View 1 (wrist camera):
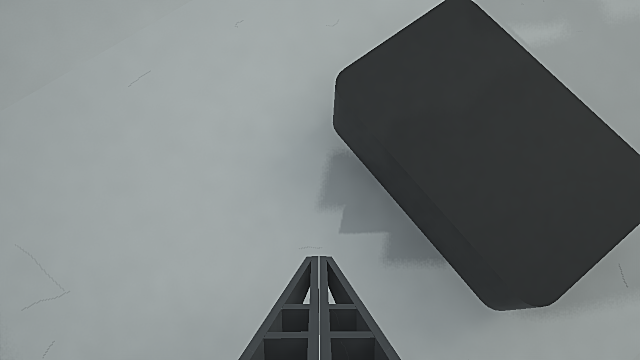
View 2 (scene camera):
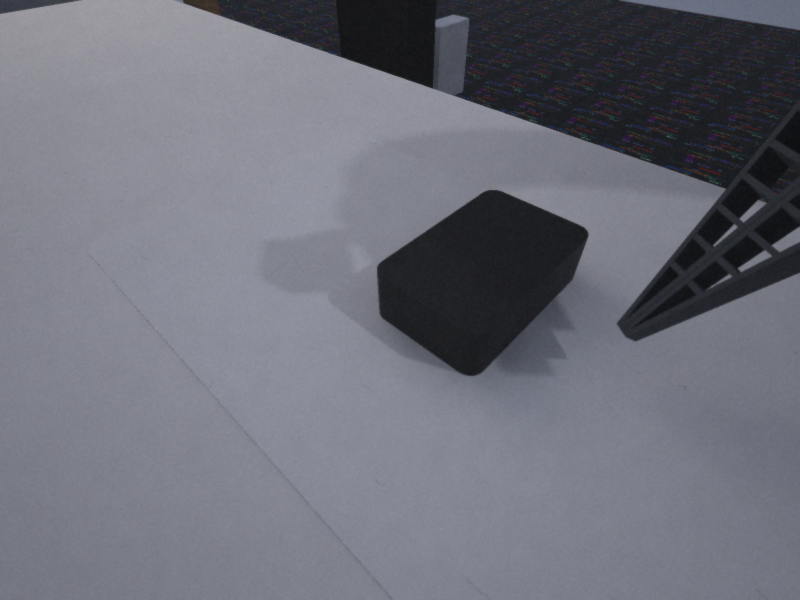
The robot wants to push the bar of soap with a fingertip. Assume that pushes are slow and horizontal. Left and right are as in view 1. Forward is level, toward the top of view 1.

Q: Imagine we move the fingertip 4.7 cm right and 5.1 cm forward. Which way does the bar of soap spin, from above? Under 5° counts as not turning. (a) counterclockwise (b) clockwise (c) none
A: b
